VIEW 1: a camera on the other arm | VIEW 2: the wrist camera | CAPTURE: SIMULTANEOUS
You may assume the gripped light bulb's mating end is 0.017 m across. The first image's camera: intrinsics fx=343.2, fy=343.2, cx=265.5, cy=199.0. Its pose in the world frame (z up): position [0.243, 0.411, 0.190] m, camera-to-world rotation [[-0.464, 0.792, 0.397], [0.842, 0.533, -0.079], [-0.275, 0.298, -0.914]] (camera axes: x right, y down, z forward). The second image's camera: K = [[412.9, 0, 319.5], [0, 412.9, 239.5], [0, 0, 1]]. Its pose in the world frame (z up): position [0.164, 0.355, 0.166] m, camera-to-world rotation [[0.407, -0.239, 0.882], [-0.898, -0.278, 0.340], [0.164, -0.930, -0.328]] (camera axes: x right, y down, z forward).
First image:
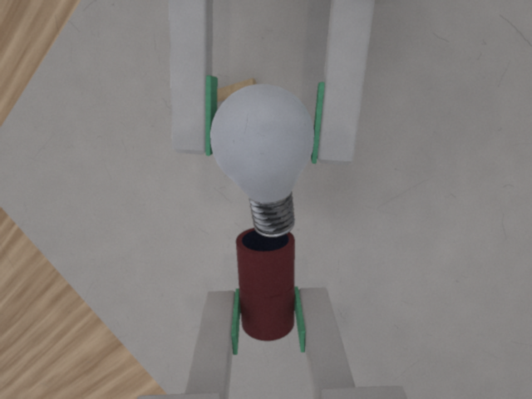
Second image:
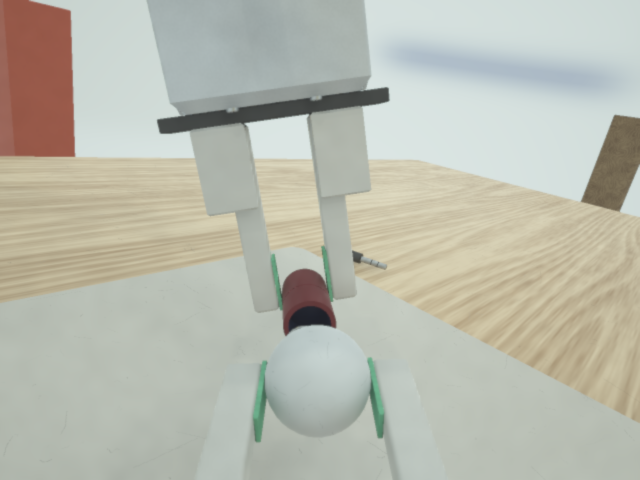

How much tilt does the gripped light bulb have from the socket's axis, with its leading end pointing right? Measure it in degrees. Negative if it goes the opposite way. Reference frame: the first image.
+6
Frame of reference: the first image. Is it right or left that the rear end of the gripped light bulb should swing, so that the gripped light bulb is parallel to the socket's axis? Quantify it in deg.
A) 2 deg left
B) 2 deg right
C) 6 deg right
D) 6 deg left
C
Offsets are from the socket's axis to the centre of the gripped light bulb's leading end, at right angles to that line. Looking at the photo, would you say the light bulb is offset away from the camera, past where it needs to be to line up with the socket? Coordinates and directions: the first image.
Yes
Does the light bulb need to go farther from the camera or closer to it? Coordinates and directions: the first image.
Closer to the camera, by 6.9 mm.
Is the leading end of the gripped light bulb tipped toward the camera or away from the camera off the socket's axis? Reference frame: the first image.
Away
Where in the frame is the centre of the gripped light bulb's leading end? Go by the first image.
(274,224)
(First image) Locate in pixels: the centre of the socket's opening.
(265,239)
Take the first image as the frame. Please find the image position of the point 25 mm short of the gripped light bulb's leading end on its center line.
(267,170)
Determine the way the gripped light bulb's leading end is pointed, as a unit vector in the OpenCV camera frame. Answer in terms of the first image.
[0.12, 0.82, 0.56]
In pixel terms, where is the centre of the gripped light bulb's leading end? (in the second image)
(303,344)
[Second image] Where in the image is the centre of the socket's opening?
(309,325)
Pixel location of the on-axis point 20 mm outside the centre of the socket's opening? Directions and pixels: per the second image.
(313,350)
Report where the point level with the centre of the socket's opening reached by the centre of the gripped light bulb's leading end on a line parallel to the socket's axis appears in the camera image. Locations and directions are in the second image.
(303,341)
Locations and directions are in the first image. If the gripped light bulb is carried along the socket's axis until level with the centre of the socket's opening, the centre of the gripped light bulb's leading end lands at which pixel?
(274,230)
